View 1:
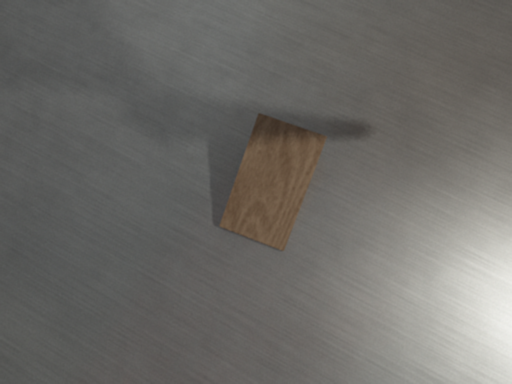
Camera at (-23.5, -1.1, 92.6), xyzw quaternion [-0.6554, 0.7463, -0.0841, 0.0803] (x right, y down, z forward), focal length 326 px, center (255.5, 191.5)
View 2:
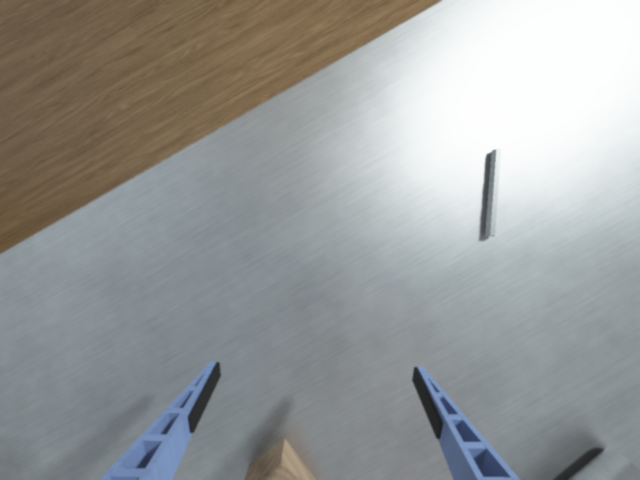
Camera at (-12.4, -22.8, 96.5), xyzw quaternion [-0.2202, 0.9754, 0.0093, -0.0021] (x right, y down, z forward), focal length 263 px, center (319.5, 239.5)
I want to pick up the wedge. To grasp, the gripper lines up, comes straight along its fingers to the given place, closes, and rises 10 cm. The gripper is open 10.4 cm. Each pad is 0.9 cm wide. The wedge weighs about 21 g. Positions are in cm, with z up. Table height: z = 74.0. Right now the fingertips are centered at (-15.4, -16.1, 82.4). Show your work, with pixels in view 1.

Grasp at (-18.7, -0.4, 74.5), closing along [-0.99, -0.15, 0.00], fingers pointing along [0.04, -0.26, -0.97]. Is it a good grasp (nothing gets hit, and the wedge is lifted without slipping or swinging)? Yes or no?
Open fingertips: (213, 106) and (261, 275)
Their height above the table: 0.5 cm
Way in: clear.
The fingers overlap it by 0.7 cm from their tips.
They meet a corner or a slope.
That's too steep for friction to hold.
Answer: No
